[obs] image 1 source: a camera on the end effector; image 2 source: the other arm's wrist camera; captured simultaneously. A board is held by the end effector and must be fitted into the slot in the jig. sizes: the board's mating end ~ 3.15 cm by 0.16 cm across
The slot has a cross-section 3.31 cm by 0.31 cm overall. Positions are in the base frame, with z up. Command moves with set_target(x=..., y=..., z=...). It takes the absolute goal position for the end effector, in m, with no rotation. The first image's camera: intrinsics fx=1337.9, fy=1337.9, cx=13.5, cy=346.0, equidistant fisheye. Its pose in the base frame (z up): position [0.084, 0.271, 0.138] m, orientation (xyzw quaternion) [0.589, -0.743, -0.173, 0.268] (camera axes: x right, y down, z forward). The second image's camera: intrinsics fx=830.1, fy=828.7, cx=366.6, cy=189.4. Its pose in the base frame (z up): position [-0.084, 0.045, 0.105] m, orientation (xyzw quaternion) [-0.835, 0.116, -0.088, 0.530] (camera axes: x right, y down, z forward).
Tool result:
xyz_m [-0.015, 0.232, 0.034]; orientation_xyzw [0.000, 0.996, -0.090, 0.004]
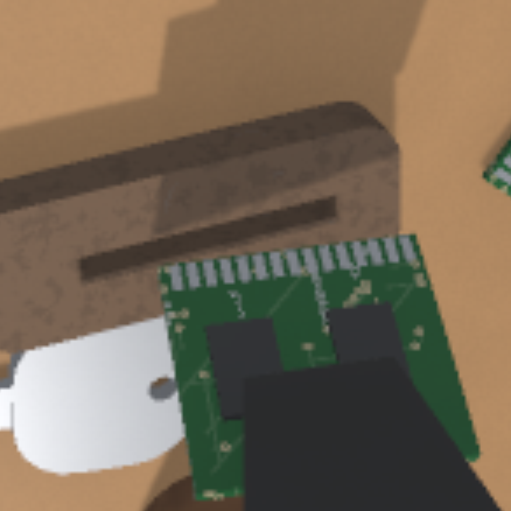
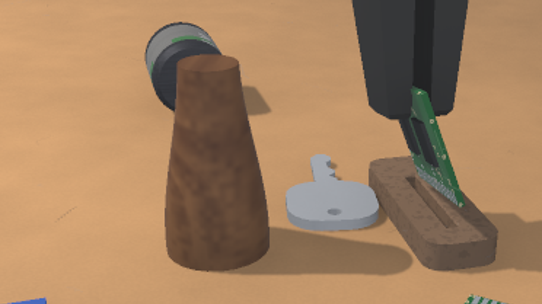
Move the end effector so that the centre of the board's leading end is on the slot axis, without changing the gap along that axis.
set_target(x=-0.015, y=0.239, z=0.034)
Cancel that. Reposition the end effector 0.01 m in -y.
set_target(x=-0.015, y=0.222, z=0.034)
